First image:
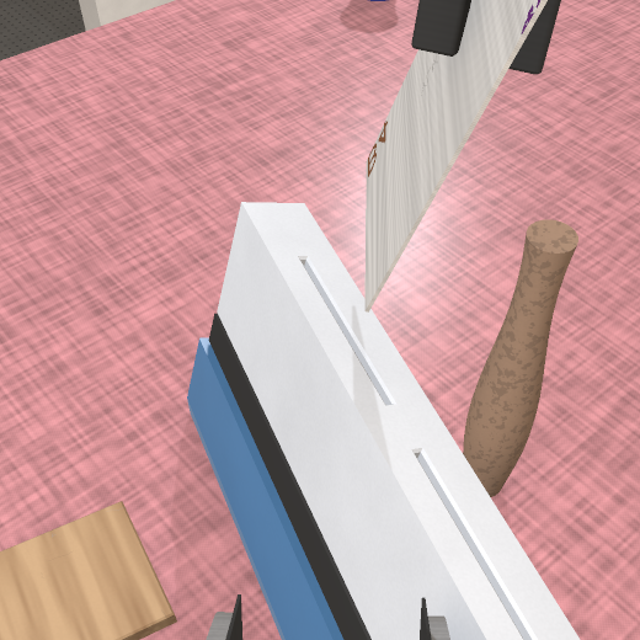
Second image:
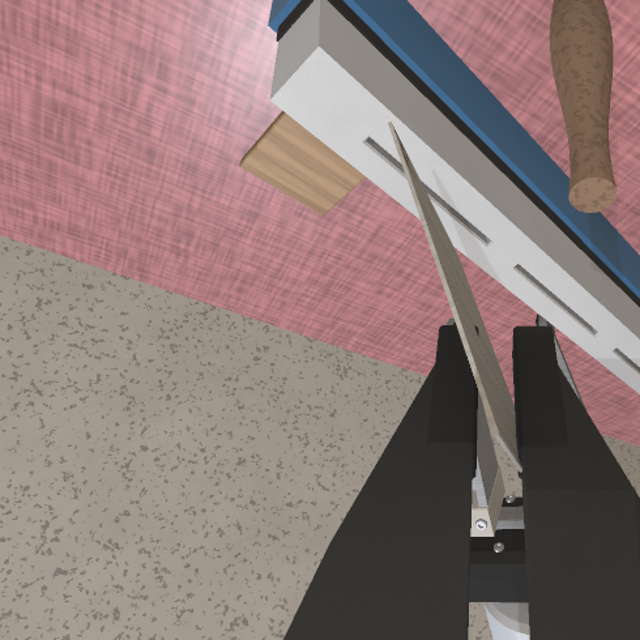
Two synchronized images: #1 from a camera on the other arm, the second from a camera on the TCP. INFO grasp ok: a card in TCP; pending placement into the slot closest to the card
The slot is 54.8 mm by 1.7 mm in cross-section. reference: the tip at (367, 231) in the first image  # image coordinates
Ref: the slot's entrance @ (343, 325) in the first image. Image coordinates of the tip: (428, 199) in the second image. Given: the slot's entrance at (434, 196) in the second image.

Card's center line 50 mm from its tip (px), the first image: (460, 49)
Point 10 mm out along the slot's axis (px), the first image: (355, 293)
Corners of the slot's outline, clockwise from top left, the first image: (301, 259), (307, 259), (392, 400), (385, 401)
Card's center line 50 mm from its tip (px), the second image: (479, 340)
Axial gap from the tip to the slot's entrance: 19.6 mm
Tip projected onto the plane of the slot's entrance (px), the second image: (420, 162)
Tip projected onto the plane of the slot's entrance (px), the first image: (344, 294)
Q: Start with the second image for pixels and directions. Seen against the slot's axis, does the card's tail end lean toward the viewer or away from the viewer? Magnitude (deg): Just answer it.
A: Away, 8°
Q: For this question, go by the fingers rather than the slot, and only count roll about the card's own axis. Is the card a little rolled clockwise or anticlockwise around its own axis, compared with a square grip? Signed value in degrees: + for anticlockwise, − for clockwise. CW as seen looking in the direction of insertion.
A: 16
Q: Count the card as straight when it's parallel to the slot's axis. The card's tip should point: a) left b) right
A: b
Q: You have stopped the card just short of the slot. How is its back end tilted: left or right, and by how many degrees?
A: Right, 6°
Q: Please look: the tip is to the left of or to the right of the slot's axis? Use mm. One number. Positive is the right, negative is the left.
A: -2.0
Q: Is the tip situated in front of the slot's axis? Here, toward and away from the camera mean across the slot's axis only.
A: Yes
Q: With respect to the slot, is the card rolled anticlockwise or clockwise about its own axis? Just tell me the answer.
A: Clockwise
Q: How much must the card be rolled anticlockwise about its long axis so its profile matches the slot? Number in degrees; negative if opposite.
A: 23
